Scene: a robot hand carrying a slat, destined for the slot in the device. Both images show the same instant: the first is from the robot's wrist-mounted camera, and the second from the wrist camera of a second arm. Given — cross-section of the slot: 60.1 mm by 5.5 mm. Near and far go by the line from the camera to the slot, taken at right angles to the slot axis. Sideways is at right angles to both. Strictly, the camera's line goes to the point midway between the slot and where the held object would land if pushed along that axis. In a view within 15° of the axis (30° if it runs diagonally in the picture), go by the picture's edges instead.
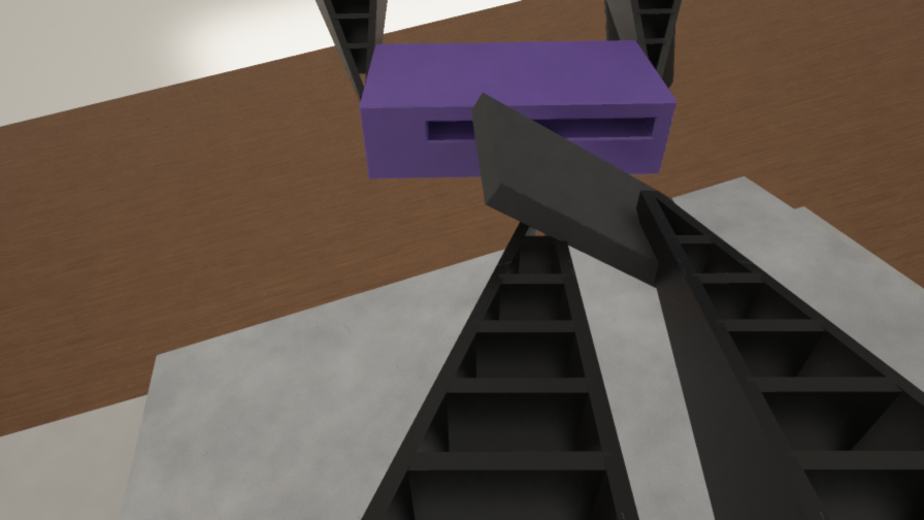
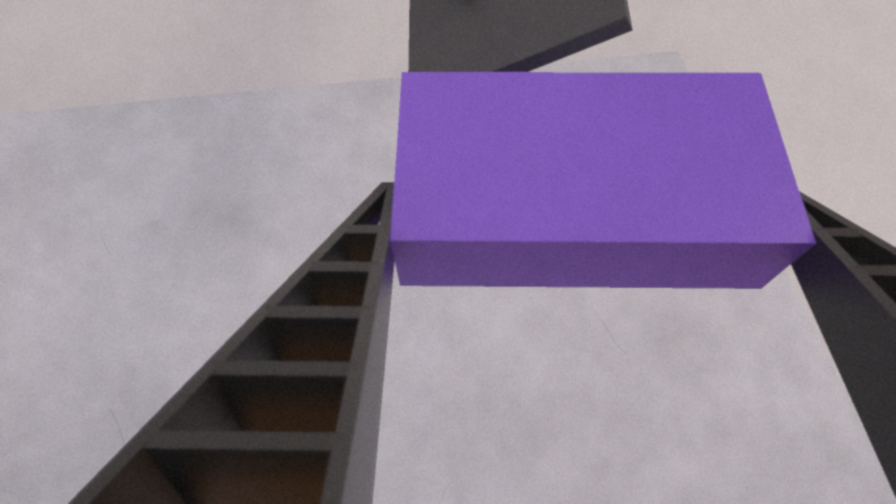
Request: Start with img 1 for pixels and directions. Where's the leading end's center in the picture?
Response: (577, 156)
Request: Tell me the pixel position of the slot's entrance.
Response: (540, 130)
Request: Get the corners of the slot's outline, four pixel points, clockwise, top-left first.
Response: (426, 122), (656, 118), (652, 137), (427, 141)
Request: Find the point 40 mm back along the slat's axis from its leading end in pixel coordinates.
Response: (617, 244)
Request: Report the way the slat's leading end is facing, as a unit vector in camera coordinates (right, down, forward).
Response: [-0.04, -0.58, 0.81]
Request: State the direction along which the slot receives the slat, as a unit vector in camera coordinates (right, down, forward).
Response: [-0.02, -0.64, 0.77]
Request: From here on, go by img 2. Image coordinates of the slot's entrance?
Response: (547, 93)
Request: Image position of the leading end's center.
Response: (510, 71)
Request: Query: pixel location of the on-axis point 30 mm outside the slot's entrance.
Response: (540, 7)
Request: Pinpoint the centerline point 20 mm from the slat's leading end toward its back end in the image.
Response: (506, 12)
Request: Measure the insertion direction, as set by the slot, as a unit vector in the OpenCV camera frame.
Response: [-0.01, 0.89, -0.46]
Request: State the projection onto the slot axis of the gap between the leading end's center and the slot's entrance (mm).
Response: 9.6 mm
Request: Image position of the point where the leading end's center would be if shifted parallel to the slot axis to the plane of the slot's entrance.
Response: (512, 101)
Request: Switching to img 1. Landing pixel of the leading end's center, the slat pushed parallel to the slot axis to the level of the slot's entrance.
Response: (571, 138)
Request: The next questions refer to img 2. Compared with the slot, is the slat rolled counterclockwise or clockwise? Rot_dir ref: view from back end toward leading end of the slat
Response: clockwise
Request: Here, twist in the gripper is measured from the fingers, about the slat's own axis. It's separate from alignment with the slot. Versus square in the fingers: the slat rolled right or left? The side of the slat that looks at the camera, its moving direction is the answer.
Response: left
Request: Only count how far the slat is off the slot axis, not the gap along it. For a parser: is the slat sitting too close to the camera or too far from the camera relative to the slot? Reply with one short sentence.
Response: It is too far from the camera.
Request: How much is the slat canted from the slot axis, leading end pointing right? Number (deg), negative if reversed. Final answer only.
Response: 1
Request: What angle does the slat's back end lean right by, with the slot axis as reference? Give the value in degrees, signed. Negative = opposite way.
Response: -1
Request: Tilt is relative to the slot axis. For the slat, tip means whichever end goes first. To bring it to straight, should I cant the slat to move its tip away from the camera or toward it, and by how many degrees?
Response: Tip toward the camera, 4°
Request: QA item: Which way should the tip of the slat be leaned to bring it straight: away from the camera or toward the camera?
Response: The tip should be leaned 4° toward the camera.
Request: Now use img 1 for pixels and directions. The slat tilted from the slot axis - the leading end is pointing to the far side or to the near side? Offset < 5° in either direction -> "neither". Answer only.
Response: neither
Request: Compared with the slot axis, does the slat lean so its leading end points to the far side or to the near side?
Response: far side
